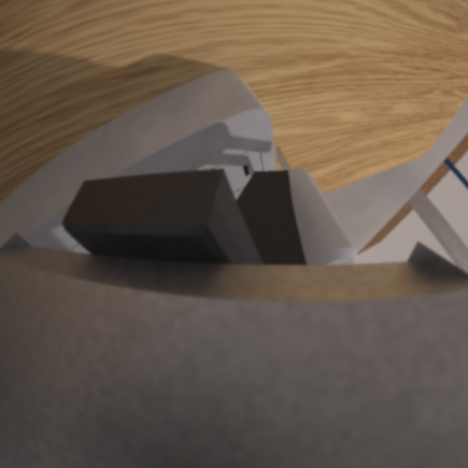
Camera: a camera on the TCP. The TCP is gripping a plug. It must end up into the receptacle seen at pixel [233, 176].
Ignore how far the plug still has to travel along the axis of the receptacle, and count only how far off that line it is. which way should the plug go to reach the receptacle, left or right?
left

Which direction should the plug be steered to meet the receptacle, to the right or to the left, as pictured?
It should be steered to the left.

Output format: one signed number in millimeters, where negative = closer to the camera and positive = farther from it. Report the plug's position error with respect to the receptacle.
-3.4

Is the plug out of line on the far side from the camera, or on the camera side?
On the camera side, 3.4 mm.

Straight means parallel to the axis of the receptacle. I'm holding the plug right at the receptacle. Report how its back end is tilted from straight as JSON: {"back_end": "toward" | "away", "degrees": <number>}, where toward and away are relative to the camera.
{"back_end": "toward", "degrees": 13}

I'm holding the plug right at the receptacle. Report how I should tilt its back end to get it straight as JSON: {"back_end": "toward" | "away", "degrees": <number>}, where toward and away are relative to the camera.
{"back_end": "away", "degrees": 13}

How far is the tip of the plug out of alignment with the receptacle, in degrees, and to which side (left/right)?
6 degrees, right

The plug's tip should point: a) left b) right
a

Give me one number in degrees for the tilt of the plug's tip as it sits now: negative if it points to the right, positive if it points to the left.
-6°
